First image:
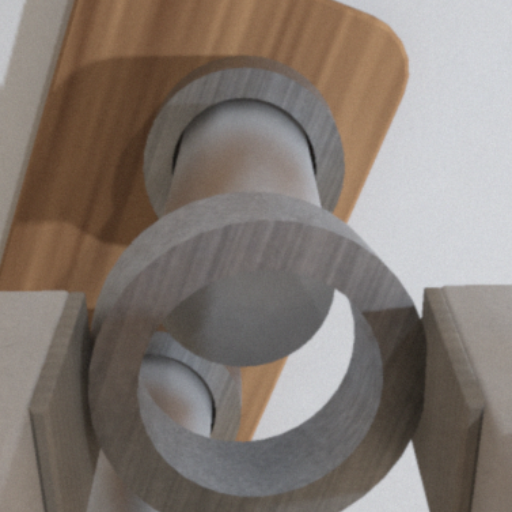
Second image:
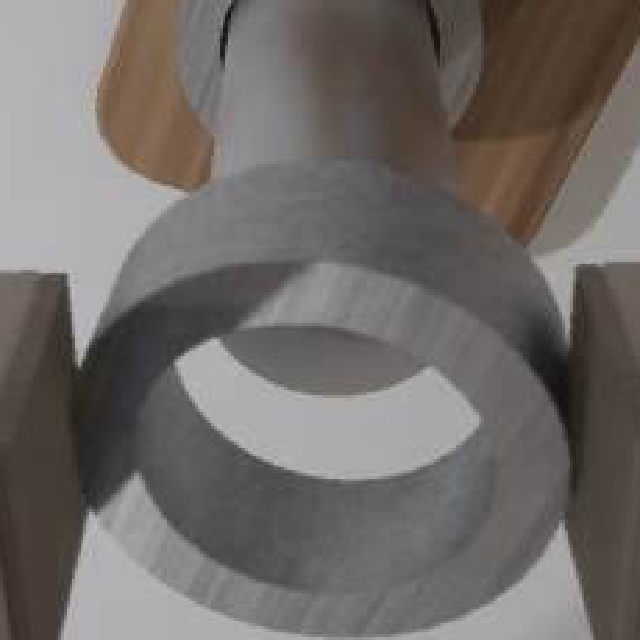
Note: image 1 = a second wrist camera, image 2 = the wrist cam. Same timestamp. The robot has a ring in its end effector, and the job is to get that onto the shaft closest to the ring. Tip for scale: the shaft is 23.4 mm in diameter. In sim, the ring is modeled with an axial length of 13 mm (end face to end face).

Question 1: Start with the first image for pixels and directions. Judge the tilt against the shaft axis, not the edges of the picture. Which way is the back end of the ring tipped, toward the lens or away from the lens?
Toward the lens

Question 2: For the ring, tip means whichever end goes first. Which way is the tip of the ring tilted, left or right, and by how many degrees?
Left, 8 degrees

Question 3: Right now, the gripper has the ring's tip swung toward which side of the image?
Left

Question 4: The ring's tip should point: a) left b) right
b

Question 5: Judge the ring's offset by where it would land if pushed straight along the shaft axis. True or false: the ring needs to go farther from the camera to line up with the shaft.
False

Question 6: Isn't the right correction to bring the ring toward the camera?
Yes
